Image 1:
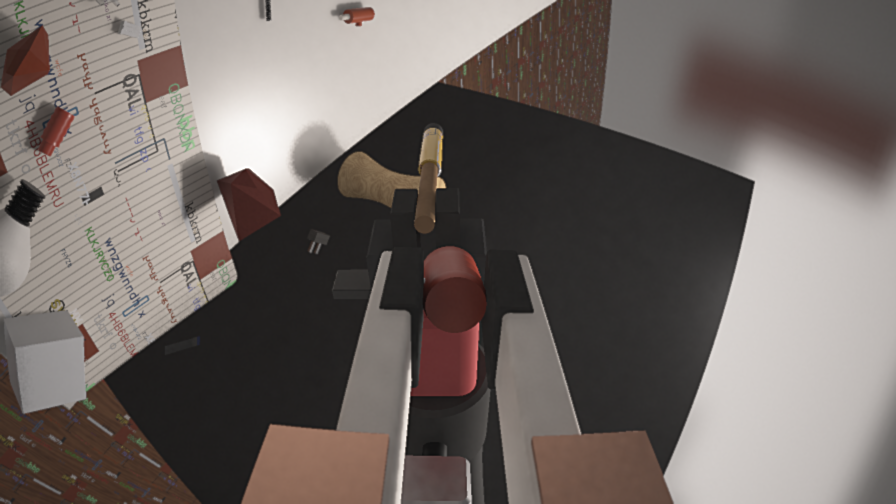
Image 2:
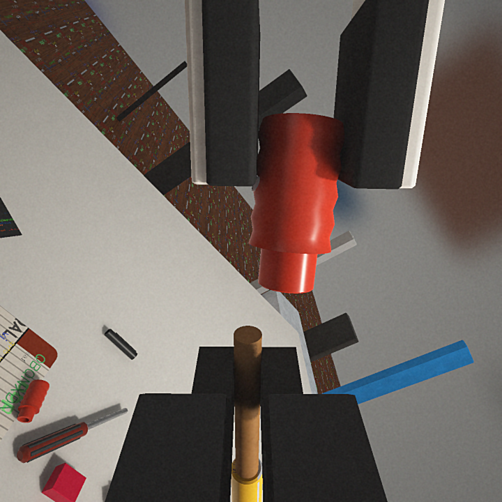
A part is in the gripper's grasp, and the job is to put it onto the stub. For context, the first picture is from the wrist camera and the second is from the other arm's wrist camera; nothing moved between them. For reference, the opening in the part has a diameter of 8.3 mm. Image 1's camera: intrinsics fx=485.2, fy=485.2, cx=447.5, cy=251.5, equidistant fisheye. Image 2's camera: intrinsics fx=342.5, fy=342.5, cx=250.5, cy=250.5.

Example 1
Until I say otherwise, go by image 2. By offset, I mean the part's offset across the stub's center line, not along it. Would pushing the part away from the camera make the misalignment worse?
No
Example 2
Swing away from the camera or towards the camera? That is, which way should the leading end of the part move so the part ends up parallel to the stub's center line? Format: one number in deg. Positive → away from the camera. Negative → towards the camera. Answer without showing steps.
15
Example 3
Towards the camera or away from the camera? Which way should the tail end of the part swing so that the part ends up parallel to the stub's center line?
towards
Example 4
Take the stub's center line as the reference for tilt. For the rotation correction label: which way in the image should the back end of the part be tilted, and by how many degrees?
Left, 4°
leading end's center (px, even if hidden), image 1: (447, 264)
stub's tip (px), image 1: (424, 224)
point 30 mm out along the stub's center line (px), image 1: (420, 268)
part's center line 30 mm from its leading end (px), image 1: (454, 297)
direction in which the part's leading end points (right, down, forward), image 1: [-0.07, -0.30, 0.95]
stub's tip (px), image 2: (247, 334)
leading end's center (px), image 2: (285, 285)
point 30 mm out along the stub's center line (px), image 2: (248, 229)
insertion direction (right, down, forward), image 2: [-0.01, 0.91, 0.40]
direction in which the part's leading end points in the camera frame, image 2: [-0.08, 0.98, 0.16]
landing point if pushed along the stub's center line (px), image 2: (281, 348)
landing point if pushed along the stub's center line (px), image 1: (447, 237)
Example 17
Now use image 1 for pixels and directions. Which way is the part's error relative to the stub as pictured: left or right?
Right
